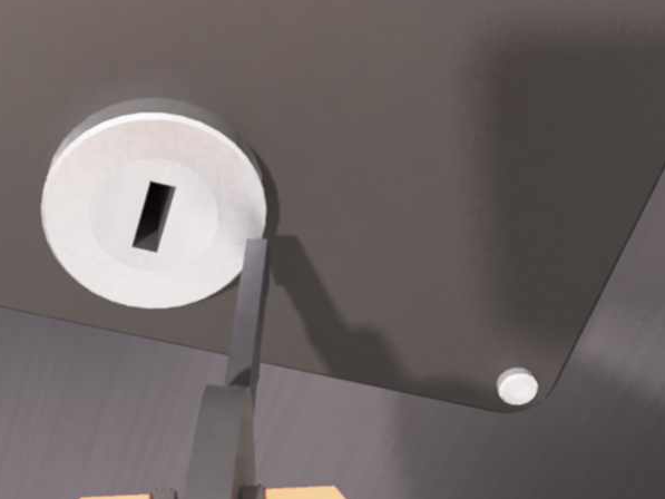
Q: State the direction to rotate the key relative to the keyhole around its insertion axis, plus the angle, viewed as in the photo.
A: clockwise, 18.0°

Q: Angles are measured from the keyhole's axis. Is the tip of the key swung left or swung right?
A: It's swung right.

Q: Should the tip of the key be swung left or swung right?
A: It should be swung left.

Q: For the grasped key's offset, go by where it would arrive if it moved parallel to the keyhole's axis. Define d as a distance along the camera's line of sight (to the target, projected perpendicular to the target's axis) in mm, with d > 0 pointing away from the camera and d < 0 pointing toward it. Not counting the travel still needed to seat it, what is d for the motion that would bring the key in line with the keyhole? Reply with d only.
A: -4.2

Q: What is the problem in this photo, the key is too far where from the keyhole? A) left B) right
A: B

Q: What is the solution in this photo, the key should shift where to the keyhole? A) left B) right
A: A

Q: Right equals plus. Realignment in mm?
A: -11.2 mm

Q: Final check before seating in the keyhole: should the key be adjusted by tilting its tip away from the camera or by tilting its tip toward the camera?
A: It should be adjusted by tilting its tip 5.8° away from the camera.
